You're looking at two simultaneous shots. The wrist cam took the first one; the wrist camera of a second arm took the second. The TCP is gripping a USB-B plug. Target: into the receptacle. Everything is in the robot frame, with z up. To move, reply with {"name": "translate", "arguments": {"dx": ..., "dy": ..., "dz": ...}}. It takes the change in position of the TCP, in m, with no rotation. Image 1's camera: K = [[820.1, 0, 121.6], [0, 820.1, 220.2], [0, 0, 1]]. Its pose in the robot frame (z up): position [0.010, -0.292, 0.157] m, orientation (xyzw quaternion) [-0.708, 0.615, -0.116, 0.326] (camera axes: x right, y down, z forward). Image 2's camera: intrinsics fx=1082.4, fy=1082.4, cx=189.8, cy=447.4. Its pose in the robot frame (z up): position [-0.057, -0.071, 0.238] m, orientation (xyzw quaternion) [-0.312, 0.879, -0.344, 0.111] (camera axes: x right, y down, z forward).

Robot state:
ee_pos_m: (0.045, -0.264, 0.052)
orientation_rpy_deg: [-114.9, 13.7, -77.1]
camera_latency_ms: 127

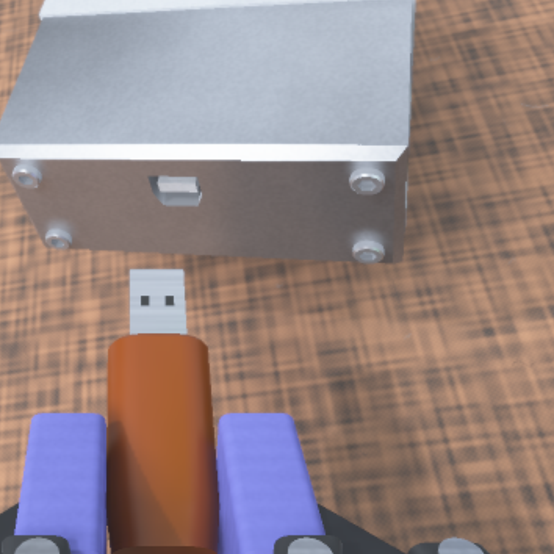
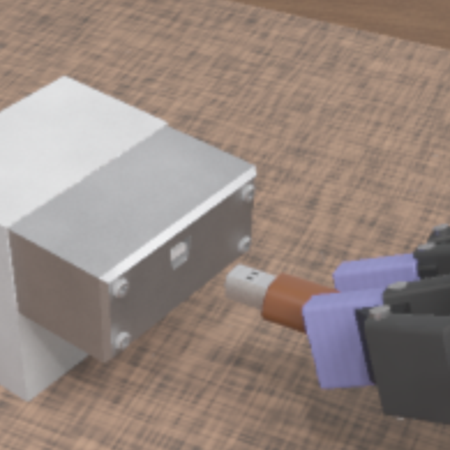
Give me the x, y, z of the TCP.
(0.045, -0.264, 0.052)
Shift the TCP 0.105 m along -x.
{"name": "translate", "arguments": {"dx": -0.105, "dy": 0.000, "dz": 0.000}}
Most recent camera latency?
127 ms
